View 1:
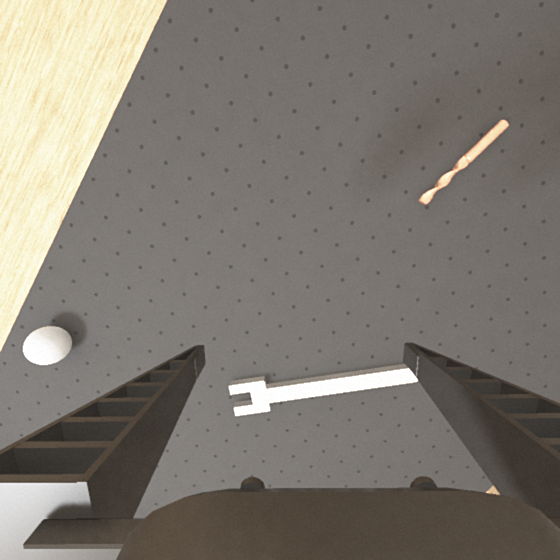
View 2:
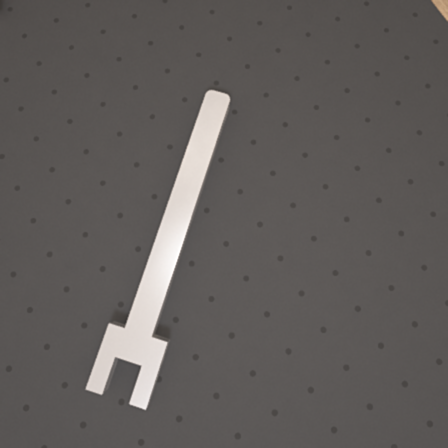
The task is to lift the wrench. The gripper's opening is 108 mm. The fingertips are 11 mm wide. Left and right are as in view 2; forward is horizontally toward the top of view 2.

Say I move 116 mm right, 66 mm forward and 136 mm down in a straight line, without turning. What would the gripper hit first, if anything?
Nothing
